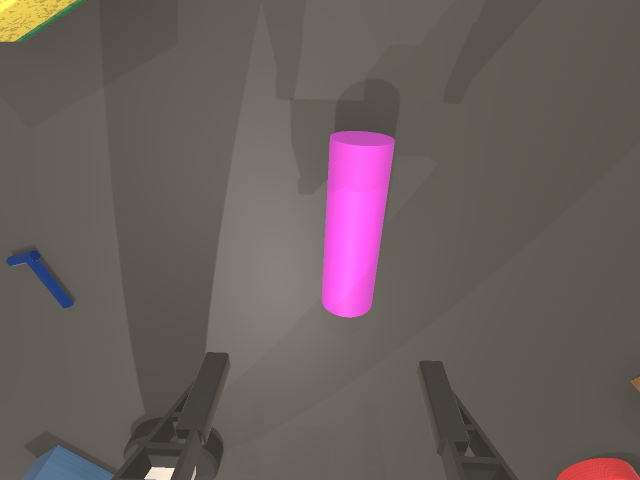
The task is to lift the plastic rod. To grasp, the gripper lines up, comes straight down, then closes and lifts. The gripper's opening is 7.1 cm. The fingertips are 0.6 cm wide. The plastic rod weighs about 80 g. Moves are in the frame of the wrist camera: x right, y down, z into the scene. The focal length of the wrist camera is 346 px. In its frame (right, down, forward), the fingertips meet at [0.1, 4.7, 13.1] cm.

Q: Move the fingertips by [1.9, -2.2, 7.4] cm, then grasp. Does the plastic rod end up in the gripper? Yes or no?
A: No

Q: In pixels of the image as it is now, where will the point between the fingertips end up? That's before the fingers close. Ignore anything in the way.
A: [354, 281]

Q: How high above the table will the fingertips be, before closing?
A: 2.9 cm

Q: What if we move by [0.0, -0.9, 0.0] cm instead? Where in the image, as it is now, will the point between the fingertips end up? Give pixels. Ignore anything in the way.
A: [323, 339]

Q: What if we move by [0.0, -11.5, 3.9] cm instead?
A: [322, 101]

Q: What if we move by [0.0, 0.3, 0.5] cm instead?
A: [323, 365]

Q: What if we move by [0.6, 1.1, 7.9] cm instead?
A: [332, 335]

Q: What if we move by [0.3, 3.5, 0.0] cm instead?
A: [330, 455]

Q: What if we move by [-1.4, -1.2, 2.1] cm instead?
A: [290, 320]

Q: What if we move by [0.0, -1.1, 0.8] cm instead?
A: [323, 328]
